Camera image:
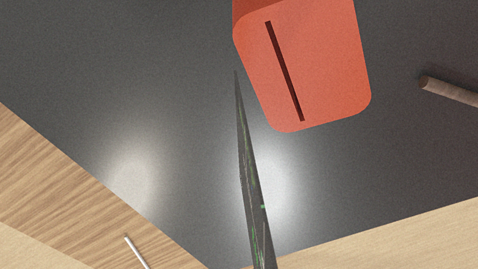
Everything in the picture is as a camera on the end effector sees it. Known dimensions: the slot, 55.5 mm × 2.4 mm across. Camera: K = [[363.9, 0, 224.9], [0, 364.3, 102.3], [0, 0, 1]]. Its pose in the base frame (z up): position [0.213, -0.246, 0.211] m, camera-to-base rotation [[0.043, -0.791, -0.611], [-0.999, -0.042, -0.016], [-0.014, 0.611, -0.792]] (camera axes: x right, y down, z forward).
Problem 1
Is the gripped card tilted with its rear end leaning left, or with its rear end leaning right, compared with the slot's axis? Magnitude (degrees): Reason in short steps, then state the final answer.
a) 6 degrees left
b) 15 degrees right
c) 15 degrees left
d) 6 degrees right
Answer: Tip at [238, 128]
50 mm back along its center line: [257, 240]
If it were straight, that would be at [240, 245]
The difference has a component of 17.6 px right
At about 3.49 px/mm, that's 17.6 / 3.49 = 5.0 mm
Its rear end leans asin(5.0 / 50) = 6° that way, so its tip points left
Answer: d
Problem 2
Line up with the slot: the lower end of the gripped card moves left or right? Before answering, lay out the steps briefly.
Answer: Tip at [238, 128], slot at [286, 76]
Gap along the axis ≈ 25.8 mm
Pushed straight in, it lands at [237, 90]
Its miss has a component of 50.8 px left
Scale that way ≈ 2.26 px/mm
Offset = 50.8 / 2.26 = 22.5 mm
Answer: right
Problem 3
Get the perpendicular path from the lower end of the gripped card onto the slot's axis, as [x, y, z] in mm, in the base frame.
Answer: [9.0, -21.1, 0.0]
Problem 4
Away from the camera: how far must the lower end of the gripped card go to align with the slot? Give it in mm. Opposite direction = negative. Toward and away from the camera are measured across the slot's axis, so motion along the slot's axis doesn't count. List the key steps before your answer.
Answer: Tip at [238, 128], slot at [286, 76]
Gap along the axis ≈ 25.8 mm
Pushed straight in, it lands at [237, 90]
Its miss has a component of 8.6 px away from the camera
Scale that way ≈ 1.85 px/mm
Offset = 8.6 / 1.85 = 4.6 mm
Answer: -4.6
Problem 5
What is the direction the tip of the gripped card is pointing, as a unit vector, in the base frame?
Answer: [-0.04, 0.09, -0.99]
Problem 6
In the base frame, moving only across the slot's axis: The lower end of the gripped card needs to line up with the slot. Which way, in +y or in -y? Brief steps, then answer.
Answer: Move right ≈ 22.5 mm, along [0.20, -0.98, 0.00]
Move away from the camera ≈ -4.7 mm, along [-0.98, -0.20, 0.00]
y: 22.5 × -0.98 + -4.7 × -0.2 = -21.1 mm
Answer: -y
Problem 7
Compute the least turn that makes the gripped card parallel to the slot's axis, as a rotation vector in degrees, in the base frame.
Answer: [-5, -2, 0]
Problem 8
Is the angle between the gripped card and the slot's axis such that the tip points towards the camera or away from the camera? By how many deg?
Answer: away, 1 degree
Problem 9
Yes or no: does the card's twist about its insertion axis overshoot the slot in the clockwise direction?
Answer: Yes
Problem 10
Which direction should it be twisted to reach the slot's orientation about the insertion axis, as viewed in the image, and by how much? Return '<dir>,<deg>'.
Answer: counterclockwise,18
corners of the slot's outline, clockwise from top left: [264, 22], [270, 20], [305, 120], [300, 121]
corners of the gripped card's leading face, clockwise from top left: [233, 73], [236, 73], [241, 173], [239, 173]
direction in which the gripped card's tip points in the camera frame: [-0.08, -0.58, 0.81]
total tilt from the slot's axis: 6 degrees
